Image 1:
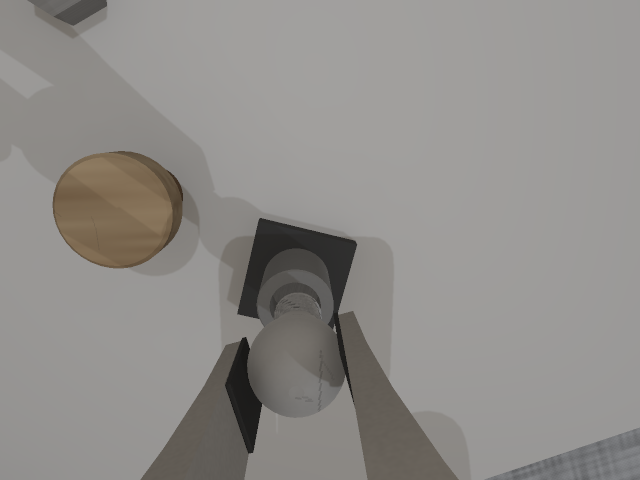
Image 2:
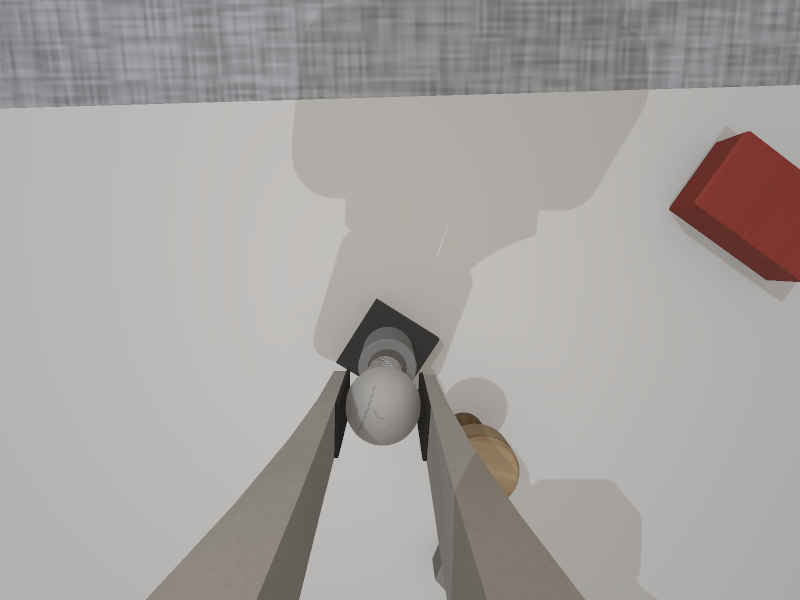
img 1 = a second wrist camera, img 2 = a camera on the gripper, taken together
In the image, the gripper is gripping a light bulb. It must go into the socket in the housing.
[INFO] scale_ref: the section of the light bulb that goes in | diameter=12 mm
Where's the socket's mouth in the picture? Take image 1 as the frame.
(295, 306)
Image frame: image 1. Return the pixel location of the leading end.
(297, 313)
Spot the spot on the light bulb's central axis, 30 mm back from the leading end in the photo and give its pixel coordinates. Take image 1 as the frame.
(296, 379)
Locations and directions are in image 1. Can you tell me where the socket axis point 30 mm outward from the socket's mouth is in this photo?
(293, 367)
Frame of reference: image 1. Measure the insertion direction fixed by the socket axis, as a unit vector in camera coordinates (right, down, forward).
[-0.04, -0.23, 0.97]
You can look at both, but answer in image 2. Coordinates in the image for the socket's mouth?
(387, 368)
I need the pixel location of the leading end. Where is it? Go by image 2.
(384, 372)
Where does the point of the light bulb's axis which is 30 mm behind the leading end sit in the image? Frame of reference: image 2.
(382, 414)
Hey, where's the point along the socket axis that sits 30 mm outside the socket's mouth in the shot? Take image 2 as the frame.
(386, 406)
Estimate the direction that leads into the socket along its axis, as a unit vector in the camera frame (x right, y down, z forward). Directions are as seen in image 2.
[-0.02, -0.13, 0.99]
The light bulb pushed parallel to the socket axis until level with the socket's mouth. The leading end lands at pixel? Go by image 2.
(385, 367)
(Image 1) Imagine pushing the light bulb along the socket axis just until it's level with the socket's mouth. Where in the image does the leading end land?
(298, 306)
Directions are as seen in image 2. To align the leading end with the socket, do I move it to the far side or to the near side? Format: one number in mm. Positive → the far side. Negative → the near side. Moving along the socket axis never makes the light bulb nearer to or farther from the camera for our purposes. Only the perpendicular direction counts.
0.0
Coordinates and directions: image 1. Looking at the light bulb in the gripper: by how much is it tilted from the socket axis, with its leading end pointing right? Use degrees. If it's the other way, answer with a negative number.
0
